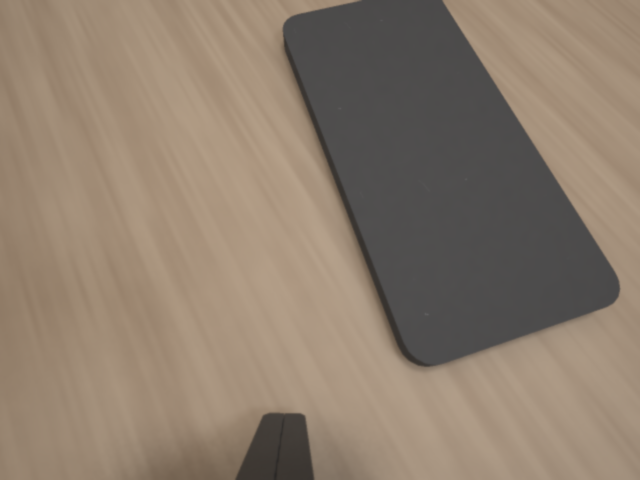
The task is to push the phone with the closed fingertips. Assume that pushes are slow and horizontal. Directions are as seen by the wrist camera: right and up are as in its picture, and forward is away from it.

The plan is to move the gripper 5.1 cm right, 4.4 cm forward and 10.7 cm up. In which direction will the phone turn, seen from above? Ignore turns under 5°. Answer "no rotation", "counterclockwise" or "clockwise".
no rotation

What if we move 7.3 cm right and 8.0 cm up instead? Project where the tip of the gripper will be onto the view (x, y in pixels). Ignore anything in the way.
(521, 155)
